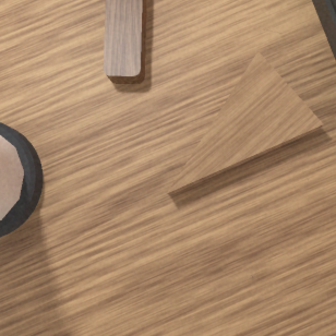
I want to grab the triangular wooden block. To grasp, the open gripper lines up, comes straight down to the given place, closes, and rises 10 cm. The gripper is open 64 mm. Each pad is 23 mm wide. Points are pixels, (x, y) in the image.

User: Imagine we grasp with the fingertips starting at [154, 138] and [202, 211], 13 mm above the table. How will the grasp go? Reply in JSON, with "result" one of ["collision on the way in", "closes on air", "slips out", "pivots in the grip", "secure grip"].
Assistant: {"result": "secure grip"}
